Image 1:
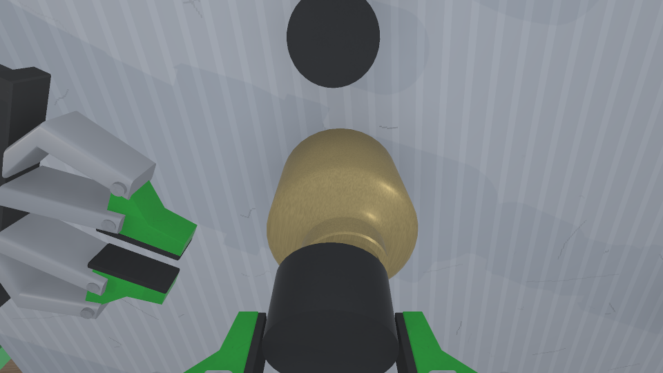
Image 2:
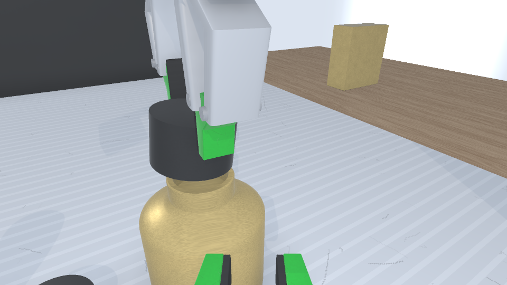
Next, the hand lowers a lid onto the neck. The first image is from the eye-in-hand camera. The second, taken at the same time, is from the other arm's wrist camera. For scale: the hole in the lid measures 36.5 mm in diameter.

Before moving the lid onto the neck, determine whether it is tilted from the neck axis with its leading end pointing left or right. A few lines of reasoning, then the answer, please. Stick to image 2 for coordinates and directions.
Leading end at (192, 159)
10 mm back along its center line: (193, 141)
If it were straight, that would be at (190, 141)
The difference has a component of 2.8 px right
At about 2.16 px/mm, that's 2.8 / 2.16 = 1.3 mm
Its tail end leans asin(1.3 / 10) = 7° that way, so its leading end points left
=> left
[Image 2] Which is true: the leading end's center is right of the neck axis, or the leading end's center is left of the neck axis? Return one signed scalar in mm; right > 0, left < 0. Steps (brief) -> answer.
Leading end at (192, 159), neck at (200, 174)
Gap along the axis ≈ 12.5 mm
Pushed straight on, it lands at (194, 181)
Its miss has a component of 7.0 px left
Scale that way ≈ 1.97 px/mm
Offset = 7.0 / 1.97 = 3.6 mm
=> -3.6
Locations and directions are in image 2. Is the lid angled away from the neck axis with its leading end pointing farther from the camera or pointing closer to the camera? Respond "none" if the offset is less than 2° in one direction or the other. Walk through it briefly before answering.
If it were straight, the lid would be seen about 61° from end-on
It's seen about 62° from end-on
Its tail end leans 62 - 61 = 1° farther from the camera, so its leading end points closer to the camera
=> none
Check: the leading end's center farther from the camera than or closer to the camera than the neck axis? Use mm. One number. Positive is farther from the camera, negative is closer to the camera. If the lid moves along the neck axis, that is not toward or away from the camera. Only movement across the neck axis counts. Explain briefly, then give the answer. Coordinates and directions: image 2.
Image 2: leading end at (192, 159), neck at (200, 174)
Image 1: leading end at (331, 283), neck at (344, 270)
Let g be the gap along the axis, d the offset away from image 2's camera, and s the offset to the right in image 2
s ≈ -3.5 mm
In image 2 it looks 7.4 mm out along the axis: 0.85 g + 0.53 d + 0.01 s = 7.4
In image 1 it looks -4.6 mm across the axis (right is positive): 0.95 d - 0.31 s = -4.6
Solving: g = 12.5 mm, d = -6.0 mm
=> -6.0
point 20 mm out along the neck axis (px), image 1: (346, 310)
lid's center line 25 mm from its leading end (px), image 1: (330, 352)
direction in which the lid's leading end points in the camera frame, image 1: [0.02, -0.56, 0.83]
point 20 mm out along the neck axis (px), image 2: (197, 140)
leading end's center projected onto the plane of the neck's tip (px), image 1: (331, 260)
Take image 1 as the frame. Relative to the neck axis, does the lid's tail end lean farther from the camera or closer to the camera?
farther
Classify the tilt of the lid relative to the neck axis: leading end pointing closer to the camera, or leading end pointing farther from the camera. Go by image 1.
closer
